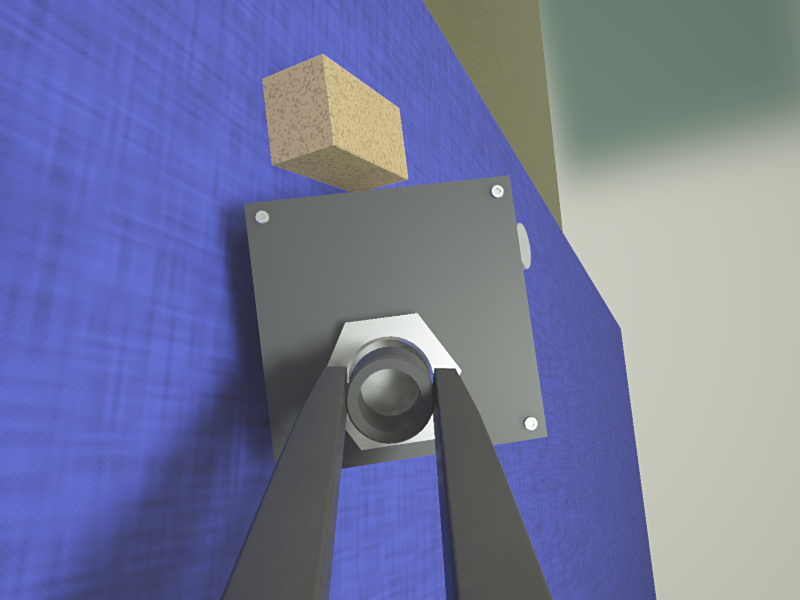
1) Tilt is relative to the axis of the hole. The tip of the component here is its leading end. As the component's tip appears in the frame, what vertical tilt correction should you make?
Tip tilted down
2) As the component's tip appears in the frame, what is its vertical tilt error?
Tip tilted up
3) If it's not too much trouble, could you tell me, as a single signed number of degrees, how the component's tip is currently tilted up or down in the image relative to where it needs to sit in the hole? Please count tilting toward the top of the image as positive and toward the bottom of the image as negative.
+8°
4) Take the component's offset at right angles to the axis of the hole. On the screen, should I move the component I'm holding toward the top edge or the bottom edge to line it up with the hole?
top
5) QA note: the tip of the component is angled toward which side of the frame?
Right
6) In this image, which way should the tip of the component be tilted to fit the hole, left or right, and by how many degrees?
Left, 4 degrees
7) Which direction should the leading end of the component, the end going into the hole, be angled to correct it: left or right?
left
